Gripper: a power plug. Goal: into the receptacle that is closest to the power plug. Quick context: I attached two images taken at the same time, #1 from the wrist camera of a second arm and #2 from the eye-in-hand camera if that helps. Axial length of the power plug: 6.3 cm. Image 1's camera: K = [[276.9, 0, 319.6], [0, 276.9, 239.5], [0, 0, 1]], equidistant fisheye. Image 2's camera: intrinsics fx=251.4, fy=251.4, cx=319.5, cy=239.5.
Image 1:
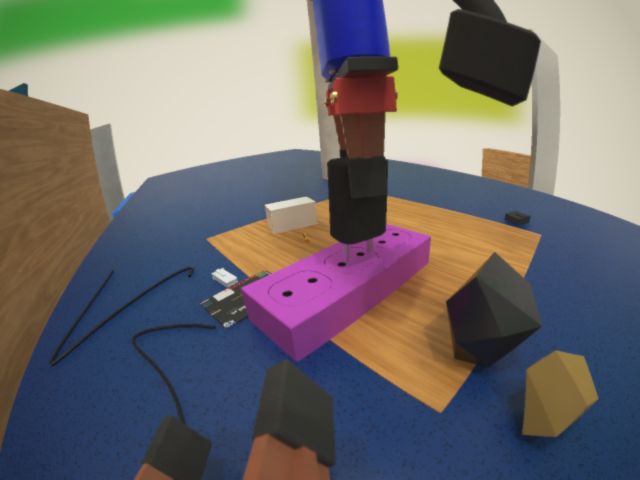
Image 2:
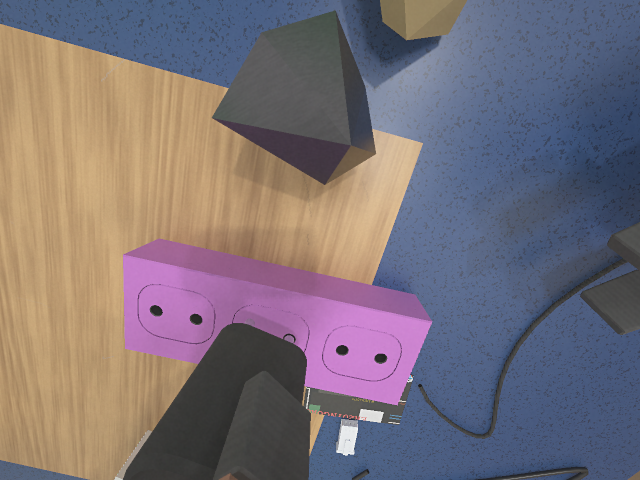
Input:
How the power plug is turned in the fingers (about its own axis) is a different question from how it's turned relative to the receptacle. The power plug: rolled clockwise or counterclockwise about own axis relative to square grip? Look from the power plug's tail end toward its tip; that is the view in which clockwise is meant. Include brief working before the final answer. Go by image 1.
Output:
Across its tip, its midline runs from [343, 260] to [371, 250]
Square in the fingers, that would run from [340, 256] to [375, 254]
So it's rolled about 27° counterclockwise
Final answer: counterclockwise
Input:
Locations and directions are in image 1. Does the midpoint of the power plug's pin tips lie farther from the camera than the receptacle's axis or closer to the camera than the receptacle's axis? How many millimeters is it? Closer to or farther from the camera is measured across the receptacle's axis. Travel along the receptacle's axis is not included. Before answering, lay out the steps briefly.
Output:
Image 1: tip at [358, 255], receptacle at [351, 259]
Image 2: tip at [270, 330], receptacle at [269, 335]
Let g be the gap along the axis, d the offset away from image 1's camera, and s the offset to the right in image 1
s ≈ 4.6 mm
In image 1 it looks 2.1 mm out along the axis: 0.88 g + 0.47 d - 0.01 s = 2.1
In image 2 it looks -0.5 mm across the axis (right is positive): -0.66 d - 0.75 s = -0.5
Solving: g = 4.8 mm, d = -4.5 mm
Final answer: 4.5 mm closer
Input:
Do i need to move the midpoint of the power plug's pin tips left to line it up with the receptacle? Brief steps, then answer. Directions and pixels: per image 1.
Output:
Tip at [358, 255], receptacle at [351, 259]
Gap along the axis ≈ 4.8 mm
Pushed straight in, it lands at [358, 262]
Its miss has a component of 6.8 px right
Scale that way ≈ 1.48 px/mm
Offset = 6.8 / 1.48 = 4.6 mm
Final answer: yes
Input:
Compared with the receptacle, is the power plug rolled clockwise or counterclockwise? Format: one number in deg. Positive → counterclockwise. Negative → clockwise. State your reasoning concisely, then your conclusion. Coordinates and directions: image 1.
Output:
Across its tip, its midline runs from [343, 260] to [371, 250]
Matched to the receptacle, that would run from [346, 262] to [369, 249]
So it's rolled about 13° clockwise
Final answer: -13
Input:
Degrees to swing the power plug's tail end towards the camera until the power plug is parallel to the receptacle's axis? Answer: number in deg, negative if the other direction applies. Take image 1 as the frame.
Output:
-1
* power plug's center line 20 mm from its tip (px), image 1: [358, 227]
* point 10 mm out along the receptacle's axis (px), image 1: [351, 245]
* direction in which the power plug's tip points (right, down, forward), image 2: [0.04, -0.27, 0.96]
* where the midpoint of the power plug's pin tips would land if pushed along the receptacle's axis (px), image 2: [272, 323]
